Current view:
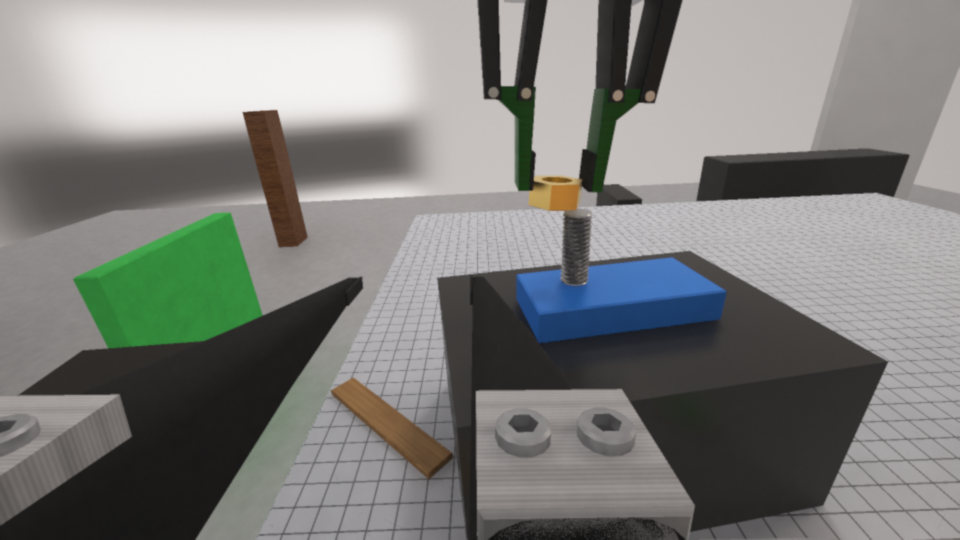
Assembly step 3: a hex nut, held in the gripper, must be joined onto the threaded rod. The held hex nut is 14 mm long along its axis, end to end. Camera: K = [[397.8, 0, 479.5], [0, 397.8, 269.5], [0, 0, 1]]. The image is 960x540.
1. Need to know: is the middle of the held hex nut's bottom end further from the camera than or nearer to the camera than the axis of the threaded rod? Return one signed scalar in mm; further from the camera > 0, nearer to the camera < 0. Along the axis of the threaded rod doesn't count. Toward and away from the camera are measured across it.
1.0
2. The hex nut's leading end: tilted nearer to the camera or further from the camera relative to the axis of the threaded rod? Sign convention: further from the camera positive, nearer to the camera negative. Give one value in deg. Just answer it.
-1.3
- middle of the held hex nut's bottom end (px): (554, 204)
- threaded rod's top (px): (577, 212)
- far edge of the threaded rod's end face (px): (577, 208)
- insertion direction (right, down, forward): [0.05, 0.91, 0.41]
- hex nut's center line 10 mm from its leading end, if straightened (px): (555, 186)
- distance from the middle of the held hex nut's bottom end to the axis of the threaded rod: 12.7 mm
